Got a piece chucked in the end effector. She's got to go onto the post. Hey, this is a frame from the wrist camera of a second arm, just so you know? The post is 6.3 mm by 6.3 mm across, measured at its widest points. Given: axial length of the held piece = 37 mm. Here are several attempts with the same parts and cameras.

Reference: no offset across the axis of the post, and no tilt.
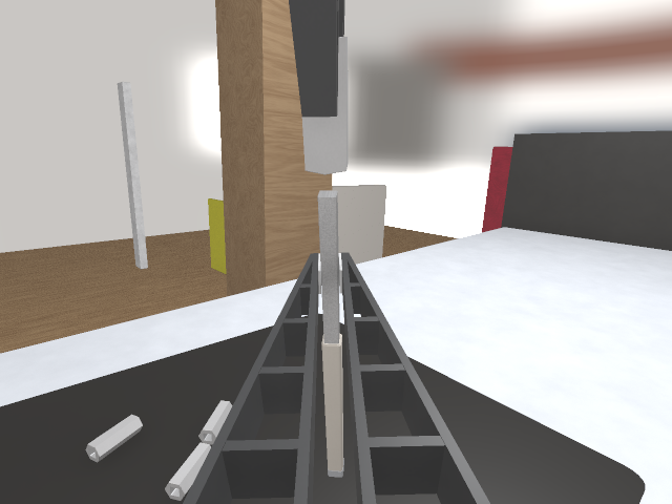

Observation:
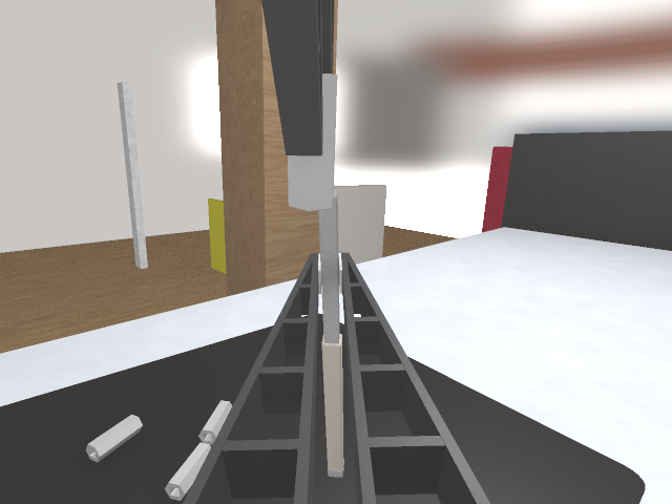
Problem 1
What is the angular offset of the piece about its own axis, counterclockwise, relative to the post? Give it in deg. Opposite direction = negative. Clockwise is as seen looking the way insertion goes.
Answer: 1
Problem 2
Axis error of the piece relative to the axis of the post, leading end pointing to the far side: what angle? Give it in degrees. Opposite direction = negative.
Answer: -4
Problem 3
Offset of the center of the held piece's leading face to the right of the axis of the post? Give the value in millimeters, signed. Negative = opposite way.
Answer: -5
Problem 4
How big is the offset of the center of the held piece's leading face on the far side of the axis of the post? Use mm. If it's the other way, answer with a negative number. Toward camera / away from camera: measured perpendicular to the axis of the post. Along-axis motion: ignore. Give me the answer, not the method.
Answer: -10
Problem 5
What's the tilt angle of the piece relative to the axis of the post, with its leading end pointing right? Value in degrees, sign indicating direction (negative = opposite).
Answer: -3
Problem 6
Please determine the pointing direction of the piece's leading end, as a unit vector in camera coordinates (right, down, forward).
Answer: [-0.03, 0.90, 0.44]

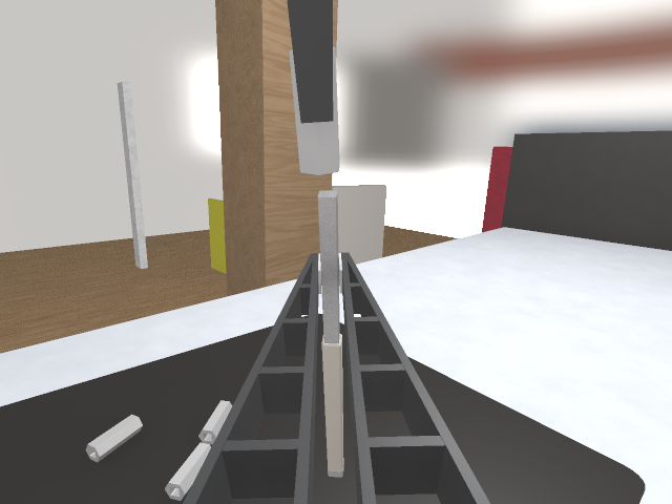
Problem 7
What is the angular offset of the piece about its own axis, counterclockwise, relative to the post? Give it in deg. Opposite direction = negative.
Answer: 2
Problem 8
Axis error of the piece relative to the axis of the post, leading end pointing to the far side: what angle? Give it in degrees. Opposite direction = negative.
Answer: 0
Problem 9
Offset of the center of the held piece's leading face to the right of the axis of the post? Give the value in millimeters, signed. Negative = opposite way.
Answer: -2
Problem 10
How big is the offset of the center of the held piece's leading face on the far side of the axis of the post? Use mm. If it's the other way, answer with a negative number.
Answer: 8
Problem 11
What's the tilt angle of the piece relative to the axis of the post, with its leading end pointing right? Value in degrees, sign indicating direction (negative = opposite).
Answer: 1
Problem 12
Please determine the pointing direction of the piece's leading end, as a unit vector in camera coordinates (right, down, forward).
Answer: [0.05, 0.86, 0.50]

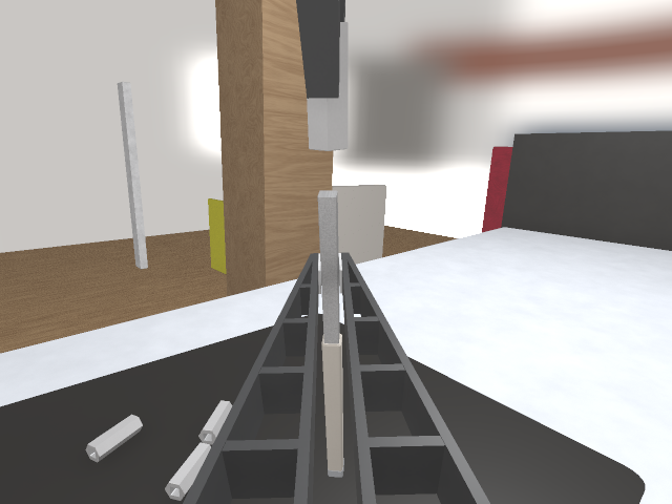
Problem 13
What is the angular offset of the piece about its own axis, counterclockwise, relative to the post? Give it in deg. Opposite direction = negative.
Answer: 3
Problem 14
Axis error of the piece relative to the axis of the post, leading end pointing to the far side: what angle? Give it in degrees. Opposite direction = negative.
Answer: -5
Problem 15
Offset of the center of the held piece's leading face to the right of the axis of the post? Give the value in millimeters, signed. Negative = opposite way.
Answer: 1
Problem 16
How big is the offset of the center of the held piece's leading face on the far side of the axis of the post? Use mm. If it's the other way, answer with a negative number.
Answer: 12
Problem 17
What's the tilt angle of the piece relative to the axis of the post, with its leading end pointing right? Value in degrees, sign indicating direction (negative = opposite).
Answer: 0
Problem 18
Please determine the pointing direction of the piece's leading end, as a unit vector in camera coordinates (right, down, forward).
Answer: [0.02, 0.90, 0.43]
